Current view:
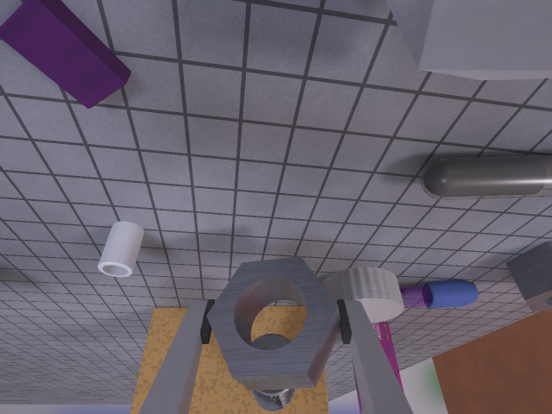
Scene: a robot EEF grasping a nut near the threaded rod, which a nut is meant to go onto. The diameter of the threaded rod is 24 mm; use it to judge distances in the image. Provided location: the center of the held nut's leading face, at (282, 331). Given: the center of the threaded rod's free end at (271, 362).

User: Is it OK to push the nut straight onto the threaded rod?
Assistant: No. Tilt the nut's tail end 12° to the right and 3° toward the bottom of the picture, pivoting on its leading end. Shift the nut 4 mm to the left and 7 mm toward the bottom of the picture. Then push it straight on.
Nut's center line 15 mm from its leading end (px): (273, 316)
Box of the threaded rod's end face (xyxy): [245, 334, 298, 393]
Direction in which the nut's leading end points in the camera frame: [0.22, 0.63, 0.75]
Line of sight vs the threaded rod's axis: 11°

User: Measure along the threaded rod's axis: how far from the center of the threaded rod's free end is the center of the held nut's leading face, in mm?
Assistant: Can't tell exactly from nearly end-on: probably 12 to 27 mm. A side view would settle it.
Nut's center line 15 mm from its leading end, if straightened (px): (283, 318)
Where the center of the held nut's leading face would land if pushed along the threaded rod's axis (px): (281, 343)
